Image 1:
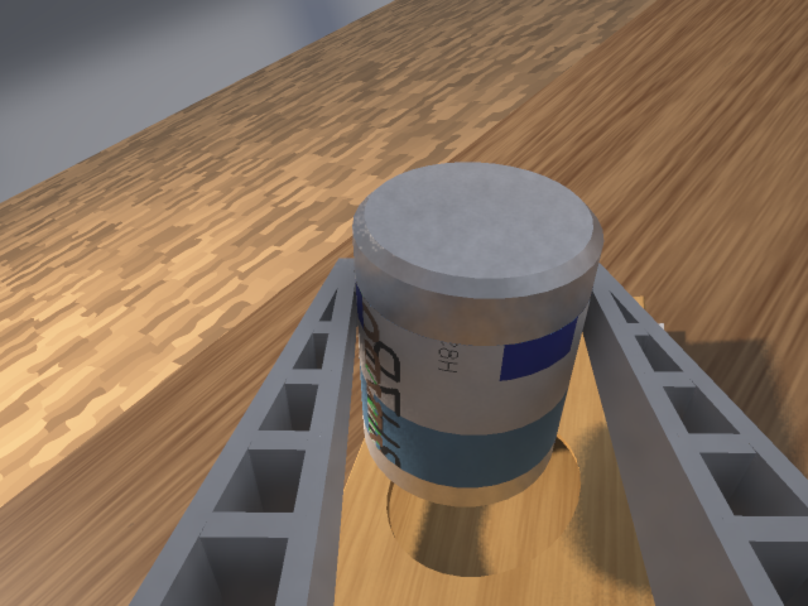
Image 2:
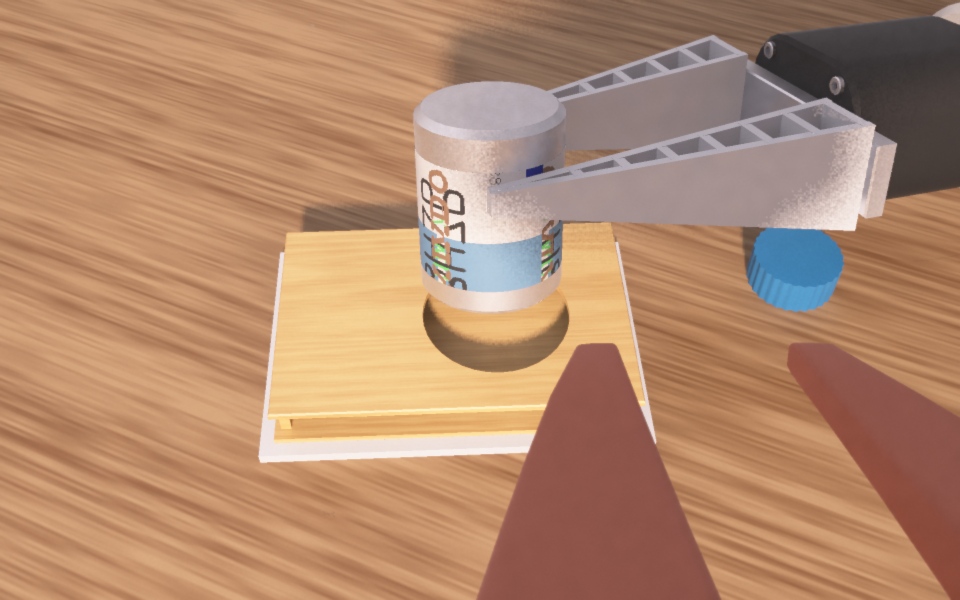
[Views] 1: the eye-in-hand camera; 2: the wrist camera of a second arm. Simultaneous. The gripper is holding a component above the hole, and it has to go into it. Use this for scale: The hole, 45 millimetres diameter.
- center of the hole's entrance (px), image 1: (479, 484)
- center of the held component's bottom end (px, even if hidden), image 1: (457, 429)
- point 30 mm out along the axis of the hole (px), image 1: (444, 390)
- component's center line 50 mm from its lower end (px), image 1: (475, 233)
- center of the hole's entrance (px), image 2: (495, 313)
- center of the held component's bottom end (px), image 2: (491, 280)
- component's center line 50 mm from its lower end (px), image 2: (489, 119)
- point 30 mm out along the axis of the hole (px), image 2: (497, 245)
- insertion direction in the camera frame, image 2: [0.00, 0.65, 0.76]
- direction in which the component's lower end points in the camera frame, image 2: [0.02, 0.86, 0.51]
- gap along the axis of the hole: 16.4 mm
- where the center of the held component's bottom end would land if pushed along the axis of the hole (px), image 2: (490, 316)
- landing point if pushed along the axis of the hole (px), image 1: (476, 477)
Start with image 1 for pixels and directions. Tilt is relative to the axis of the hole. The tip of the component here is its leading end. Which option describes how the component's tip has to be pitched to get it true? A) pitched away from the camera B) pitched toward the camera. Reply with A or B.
B
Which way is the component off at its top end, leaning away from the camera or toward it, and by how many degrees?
Toward the camera, 8°
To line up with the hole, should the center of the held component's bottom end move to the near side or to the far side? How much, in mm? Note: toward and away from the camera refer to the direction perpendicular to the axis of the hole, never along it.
near side, 2.1 mm
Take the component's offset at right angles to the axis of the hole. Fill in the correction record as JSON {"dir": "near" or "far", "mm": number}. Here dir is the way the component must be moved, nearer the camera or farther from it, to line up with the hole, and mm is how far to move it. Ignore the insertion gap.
{"dir": "near", "mm": 2.1}
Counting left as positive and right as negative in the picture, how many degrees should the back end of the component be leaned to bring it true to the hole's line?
17°
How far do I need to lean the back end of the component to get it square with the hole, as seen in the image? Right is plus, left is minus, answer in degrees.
-17°
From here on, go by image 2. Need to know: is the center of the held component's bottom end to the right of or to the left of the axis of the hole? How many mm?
left, 1.6 mm
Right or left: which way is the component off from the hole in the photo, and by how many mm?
Left, 1.6 mm
